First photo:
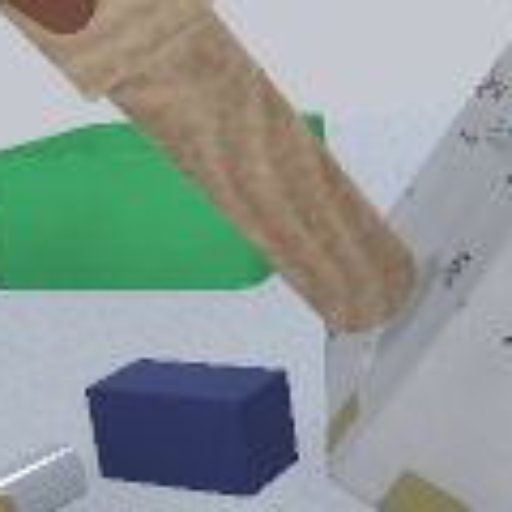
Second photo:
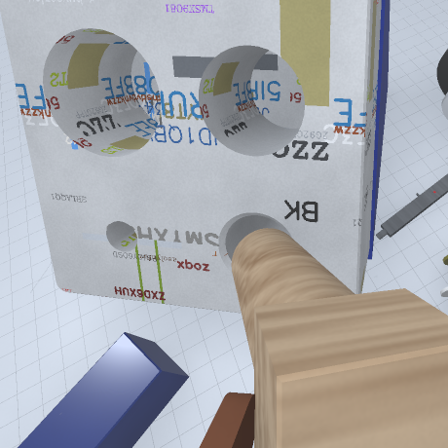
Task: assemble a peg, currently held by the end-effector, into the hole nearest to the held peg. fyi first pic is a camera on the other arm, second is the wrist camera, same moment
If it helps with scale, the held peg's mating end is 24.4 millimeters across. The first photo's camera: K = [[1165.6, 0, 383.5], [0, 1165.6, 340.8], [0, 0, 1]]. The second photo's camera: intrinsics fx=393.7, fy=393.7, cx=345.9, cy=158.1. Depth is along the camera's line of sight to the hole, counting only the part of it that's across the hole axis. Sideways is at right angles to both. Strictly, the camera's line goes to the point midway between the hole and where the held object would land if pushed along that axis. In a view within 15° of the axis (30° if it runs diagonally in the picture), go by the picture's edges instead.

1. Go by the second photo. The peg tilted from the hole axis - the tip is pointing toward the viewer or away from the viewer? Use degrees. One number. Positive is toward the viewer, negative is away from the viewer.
-29
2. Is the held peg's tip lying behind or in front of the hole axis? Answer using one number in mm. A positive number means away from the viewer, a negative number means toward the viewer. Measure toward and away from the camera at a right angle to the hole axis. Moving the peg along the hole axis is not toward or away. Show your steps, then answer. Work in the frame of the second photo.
The second photo: tip at (266, 262), hole at (256, 250)
The first photo: tip at (368, 287), hole at (399, 310)
Let g be the gap along the axis, d the offset away from the second photo's camera, and s the offset to the right in the second photo
s ≈ 5.5 mm
In the second photo it looks 1.5 mm out along the axis: 0.58 g + 0.81 d - 0.02 s = 1.5
In the first photo it looks 8.5 mm out along the axis: 0.98 g + 0.15 d - 0.16 s = 8.5
Solving: g = 10.4 mm, d = -5.5 mm
So: -5.5
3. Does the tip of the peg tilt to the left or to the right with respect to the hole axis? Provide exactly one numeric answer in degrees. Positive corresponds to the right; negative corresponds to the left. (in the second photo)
-13
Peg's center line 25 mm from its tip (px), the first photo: (306, 218)
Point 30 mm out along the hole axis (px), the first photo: (290, 236)
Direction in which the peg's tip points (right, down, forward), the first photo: [0.50, 0.54, 0.68]
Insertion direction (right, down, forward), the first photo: [0.81, 0.54, 0.22]
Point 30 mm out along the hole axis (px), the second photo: (222, 297)
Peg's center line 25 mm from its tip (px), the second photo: (278, 281)
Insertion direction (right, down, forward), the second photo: [0.14, -0.27, 0.95]
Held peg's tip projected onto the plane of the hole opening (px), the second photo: (275, 247)
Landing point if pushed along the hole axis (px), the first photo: (406, 313)
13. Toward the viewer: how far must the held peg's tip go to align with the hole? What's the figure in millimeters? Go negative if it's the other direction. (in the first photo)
-7.8
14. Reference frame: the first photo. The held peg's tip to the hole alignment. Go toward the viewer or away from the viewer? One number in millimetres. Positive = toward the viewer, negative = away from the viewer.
-7.8
